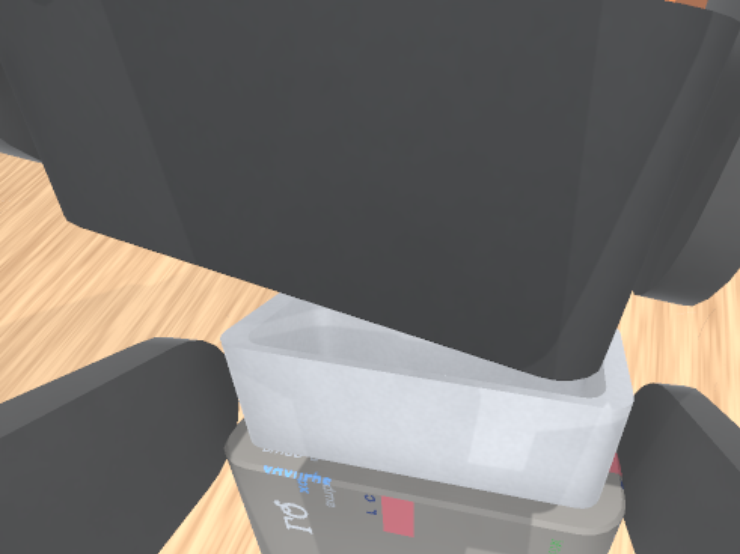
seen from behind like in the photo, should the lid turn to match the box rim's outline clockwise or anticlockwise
anticlockwise
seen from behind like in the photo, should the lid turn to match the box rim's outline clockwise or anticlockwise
anticlockwise
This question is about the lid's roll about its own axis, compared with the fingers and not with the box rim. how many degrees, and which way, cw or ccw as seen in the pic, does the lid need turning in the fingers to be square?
8° ccw
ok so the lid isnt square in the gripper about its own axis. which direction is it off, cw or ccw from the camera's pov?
cw
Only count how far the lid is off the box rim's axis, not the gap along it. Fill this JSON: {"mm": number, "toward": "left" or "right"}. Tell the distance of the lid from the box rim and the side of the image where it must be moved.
{"mm": 9, "toward": "right"}
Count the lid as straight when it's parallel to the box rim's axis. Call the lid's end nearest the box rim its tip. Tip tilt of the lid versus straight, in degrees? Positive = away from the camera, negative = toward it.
+3°
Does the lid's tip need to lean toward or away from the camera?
It needs to lean toward the camera.
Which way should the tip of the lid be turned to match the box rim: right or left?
Right
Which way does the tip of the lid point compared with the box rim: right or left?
Left
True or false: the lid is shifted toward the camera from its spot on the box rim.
True
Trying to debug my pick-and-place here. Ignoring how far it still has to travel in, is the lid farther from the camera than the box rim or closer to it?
Closer
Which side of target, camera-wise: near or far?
Near.
